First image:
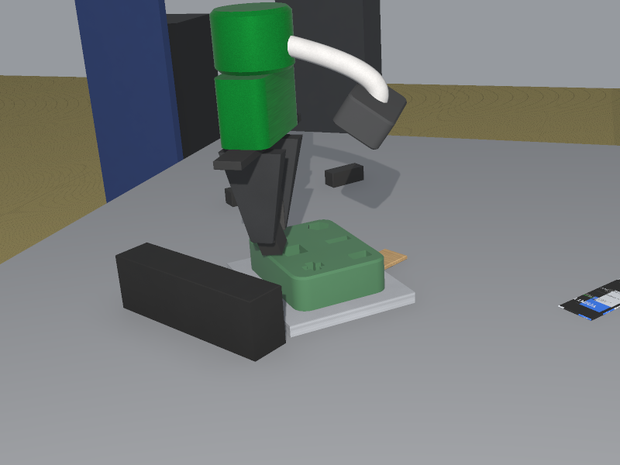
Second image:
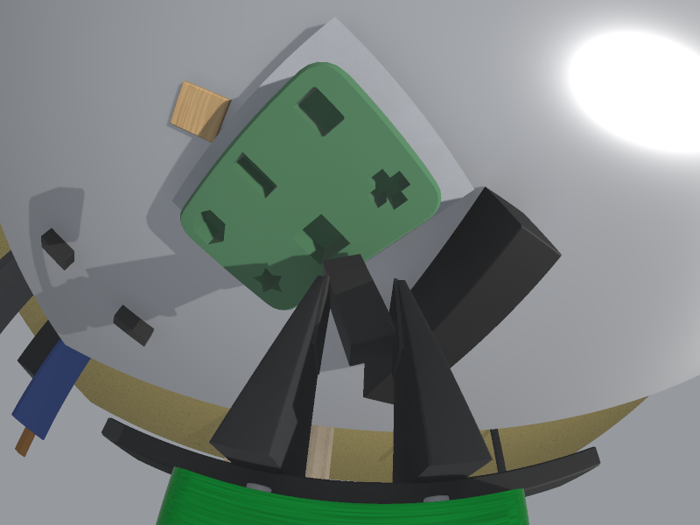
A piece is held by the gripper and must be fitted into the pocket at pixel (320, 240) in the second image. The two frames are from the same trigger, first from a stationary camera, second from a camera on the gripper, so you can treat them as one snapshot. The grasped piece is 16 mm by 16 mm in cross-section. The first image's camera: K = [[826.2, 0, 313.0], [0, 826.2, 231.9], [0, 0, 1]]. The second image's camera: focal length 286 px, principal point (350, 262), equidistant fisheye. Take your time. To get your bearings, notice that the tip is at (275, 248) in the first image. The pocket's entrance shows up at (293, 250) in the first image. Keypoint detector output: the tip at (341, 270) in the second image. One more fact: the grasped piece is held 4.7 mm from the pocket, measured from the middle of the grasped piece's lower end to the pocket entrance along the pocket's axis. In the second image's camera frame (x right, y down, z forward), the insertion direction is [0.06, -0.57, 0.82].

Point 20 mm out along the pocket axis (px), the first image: (291, 226)
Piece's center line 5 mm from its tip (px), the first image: (273, 243)
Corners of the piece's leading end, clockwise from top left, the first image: (268, 242), (286, 241), (281, 254), (263, 255)
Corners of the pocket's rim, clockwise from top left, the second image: (291, 238), (321, 213), (350, 243), (320, 265)
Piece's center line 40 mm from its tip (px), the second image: (372, 348)
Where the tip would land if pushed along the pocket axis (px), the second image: (341, 264)
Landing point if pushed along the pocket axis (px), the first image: (275, 253)
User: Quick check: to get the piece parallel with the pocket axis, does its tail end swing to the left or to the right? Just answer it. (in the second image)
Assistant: Left
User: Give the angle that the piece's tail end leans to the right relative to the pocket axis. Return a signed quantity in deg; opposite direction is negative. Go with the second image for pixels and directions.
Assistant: 22
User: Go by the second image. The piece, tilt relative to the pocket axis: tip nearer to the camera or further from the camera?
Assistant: Nearer
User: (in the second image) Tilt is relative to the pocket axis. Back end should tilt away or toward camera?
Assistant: toward
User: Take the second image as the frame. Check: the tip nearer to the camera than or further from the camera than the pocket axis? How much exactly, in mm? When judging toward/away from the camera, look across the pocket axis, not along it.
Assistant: Further, 9.4 mm
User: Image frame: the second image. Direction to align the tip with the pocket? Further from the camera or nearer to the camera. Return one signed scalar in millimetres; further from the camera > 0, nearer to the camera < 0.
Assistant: -9.4
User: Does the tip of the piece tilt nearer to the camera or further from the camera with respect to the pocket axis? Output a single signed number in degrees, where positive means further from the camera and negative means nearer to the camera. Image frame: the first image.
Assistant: 17
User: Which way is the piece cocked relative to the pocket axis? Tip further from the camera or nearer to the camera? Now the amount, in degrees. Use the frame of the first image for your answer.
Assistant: Further, 17 deg
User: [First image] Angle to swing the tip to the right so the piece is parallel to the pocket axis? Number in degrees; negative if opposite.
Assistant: -14
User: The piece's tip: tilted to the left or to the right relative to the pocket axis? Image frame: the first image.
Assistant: Right
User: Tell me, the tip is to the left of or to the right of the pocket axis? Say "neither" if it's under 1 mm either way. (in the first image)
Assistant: Left
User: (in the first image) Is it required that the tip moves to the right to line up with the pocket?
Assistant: Yes
